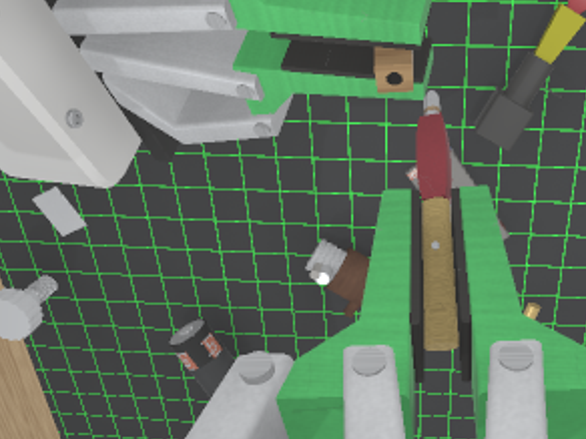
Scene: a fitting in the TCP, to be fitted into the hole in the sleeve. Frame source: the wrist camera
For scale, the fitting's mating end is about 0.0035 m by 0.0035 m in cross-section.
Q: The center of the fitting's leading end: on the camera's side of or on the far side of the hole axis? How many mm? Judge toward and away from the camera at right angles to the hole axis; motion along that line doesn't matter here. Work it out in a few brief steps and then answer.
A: Leading end at (431, 92), hole at (394, 78)
Gap along the axis ≈ 0.8 mm
Pushed straight in, it lands at (431, 90)
Its miss has a component of 11.9 px away from the camera
Scale that way ≈ 3.2 px/mm
Offset = 11.9 / 3.2 = 3.7 mm
Final answer: 3.7 mm to the far side
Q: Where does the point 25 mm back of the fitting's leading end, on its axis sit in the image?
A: (434, 180)
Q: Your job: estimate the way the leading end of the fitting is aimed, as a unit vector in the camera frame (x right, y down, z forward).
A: [-0.02, -0.87, 0.49]
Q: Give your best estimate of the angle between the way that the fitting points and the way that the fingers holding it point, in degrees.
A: 21
